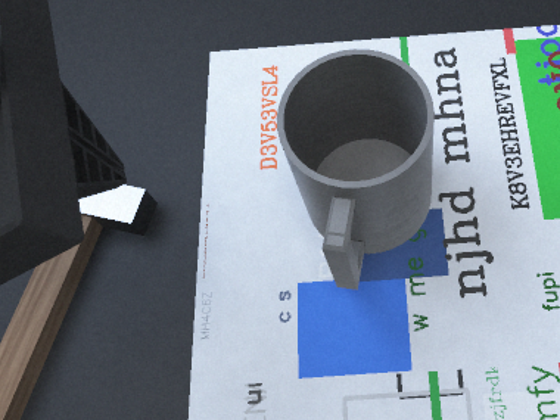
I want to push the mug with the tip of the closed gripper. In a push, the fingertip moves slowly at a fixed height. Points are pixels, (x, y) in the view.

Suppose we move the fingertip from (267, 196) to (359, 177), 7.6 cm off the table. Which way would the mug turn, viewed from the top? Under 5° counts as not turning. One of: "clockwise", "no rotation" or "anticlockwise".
anticlockwise
